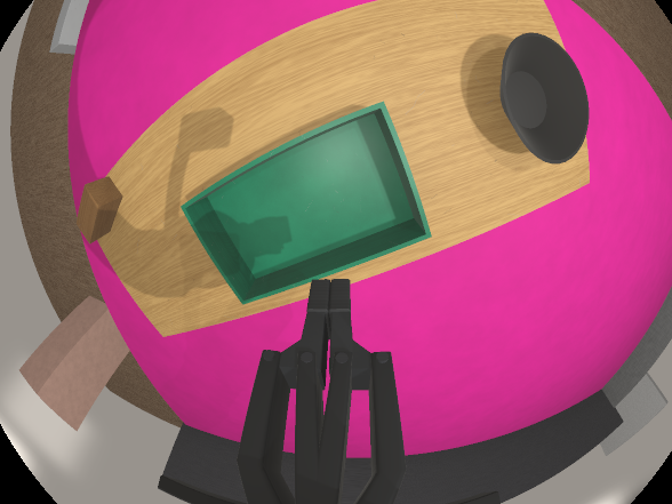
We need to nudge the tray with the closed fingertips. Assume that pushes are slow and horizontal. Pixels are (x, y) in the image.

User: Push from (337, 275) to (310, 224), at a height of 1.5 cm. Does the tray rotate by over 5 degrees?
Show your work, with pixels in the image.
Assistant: In the image, it goes mostly up.
The center of mass is at (302, 208).
The push's line passes through the center of mass.
Pushing up, through the center of mass, slides it with almost no turn.
Answer: No
